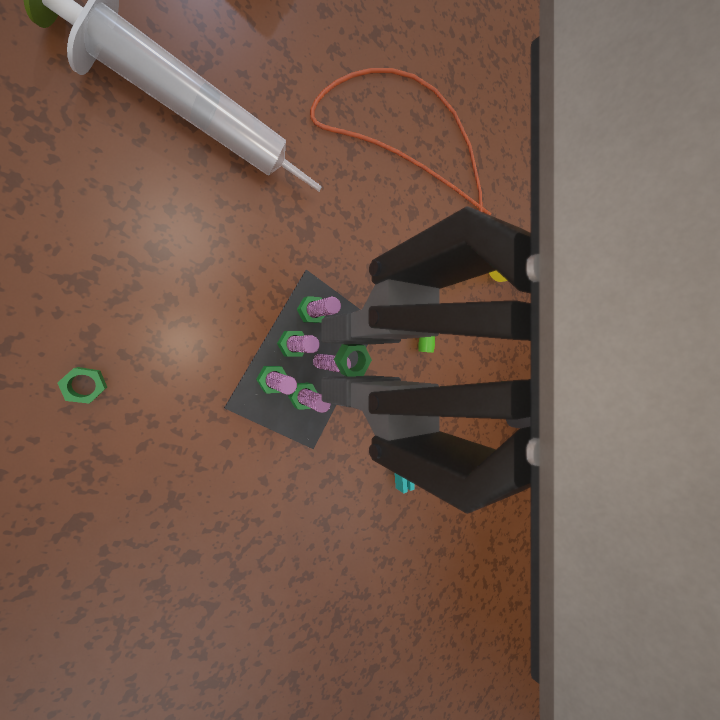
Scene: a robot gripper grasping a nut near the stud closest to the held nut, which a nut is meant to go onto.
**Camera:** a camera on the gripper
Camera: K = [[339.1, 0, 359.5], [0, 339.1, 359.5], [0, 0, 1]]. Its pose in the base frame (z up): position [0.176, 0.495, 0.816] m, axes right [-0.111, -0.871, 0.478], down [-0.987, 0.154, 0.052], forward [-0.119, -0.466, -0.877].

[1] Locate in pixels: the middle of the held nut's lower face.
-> (349, 358)
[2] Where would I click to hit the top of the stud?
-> (344, 364)
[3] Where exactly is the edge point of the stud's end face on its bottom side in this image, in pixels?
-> (343, 373)
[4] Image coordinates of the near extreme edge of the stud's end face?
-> (336, 363)
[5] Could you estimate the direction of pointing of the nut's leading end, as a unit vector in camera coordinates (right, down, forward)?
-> [-0.47, -0.17, 0.87]
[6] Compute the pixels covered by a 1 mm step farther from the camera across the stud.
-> 1.9
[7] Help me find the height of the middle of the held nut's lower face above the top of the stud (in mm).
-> 11.6 mm
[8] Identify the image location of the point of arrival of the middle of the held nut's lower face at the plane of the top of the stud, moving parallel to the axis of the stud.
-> (337, 357)
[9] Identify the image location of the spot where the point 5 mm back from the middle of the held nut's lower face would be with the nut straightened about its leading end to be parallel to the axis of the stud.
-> (354, 359)
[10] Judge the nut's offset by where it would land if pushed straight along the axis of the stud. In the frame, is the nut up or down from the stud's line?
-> It's up from the line in the frame.
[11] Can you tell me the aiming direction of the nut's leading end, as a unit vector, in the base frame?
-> [0.11, -0.02, -0.99]
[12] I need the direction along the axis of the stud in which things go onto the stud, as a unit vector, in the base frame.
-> [0.00, 0.00, -1.00]
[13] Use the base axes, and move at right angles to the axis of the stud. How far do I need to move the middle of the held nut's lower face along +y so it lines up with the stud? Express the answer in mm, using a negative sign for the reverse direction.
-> -2.7
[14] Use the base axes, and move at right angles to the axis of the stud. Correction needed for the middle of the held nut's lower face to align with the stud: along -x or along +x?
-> -x
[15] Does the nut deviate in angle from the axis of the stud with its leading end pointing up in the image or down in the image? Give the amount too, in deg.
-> up, 7°
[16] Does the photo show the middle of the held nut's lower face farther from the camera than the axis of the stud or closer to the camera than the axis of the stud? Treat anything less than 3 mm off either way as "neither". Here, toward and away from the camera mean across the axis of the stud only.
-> closer
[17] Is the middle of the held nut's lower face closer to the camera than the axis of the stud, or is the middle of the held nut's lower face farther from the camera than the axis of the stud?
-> closer
